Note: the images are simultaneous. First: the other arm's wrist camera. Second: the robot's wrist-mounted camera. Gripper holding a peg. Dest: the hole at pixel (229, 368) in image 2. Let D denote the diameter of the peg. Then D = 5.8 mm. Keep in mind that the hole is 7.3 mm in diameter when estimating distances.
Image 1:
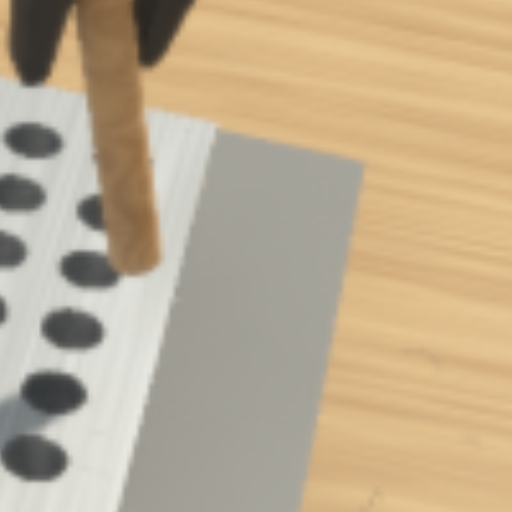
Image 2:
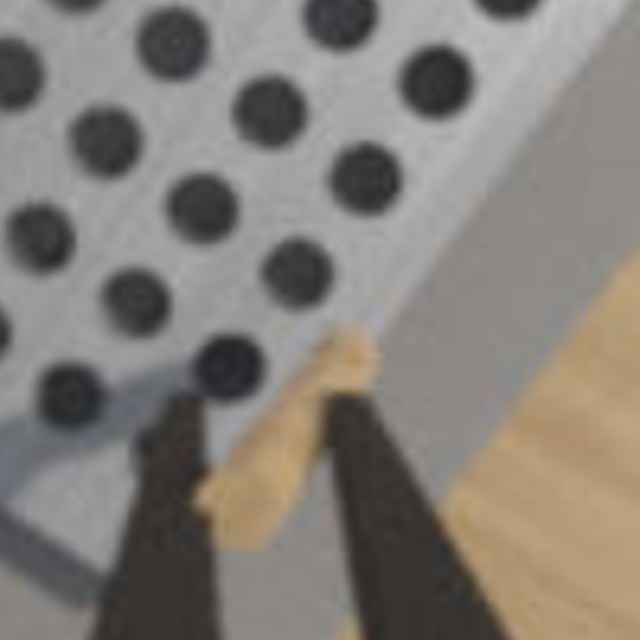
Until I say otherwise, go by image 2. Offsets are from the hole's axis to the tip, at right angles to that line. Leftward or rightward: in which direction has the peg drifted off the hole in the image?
Rightward
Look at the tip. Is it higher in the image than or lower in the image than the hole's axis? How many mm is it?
4 mm higher
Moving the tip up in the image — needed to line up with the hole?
No
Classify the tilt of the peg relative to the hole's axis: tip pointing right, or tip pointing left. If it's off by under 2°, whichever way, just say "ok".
Right
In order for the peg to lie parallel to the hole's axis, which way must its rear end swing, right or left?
Right
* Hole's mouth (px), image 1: (53, 392)
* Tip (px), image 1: (135, 256)
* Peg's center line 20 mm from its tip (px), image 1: (117, 118)
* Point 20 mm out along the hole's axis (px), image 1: (77, 250)
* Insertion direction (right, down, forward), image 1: [-0.10, 0.63, 0.77]
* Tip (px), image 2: (346, 358)
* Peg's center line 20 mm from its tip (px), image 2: (308, 411)
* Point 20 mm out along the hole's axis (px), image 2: (239, 423)
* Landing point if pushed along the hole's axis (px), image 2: (332, 324)
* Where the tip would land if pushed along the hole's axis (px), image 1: (118, 351)
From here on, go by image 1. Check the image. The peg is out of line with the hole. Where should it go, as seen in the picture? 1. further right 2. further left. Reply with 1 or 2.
2
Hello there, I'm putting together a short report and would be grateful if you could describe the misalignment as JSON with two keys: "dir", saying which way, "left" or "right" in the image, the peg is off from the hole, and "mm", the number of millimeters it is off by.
{"dir": "right", "mm": 6}
